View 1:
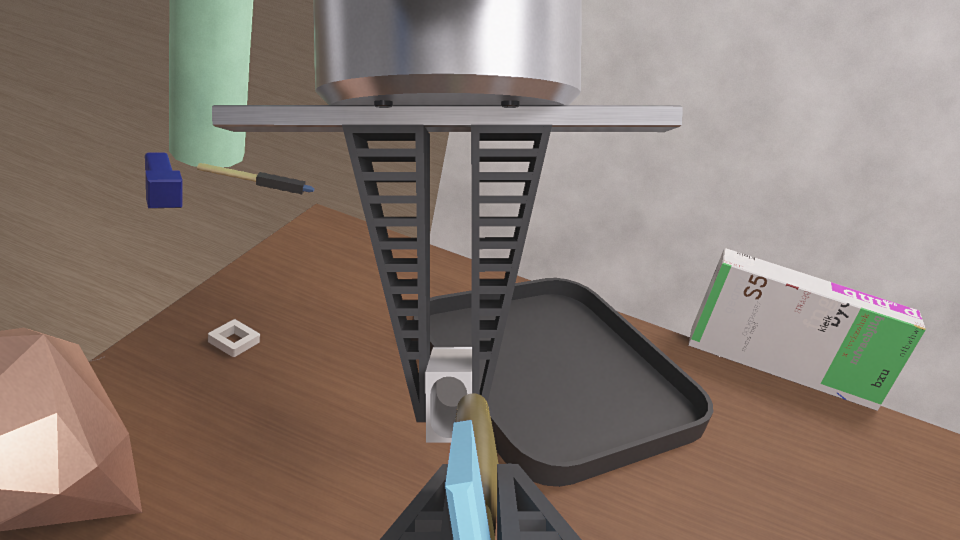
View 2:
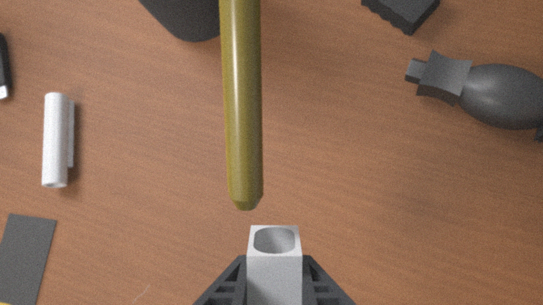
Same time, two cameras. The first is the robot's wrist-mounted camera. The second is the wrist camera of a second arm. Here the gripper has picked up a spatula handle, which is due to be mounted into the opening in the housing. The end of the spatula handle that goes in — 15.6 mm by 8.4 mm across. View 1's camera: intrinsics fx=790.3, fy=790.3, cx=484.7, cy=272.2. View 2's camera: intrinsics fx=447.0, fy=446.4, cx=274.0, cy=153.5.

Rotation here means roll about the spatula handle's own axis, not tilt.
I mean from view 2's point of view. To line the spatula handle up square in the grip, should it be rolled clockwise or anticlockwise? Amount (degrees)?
9° clockwise
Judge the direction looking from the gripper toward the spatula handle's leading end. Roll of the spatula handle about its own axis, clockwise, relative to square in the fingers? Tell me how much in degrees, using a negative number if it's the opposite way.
-9
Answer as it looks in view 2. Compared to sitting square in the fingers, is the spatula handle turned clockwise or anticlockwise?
Anticlockwise
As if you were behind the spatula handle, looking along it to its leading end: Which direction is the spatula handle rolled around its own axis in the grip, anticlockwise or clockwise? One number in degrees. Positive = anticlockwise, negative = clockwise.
+9
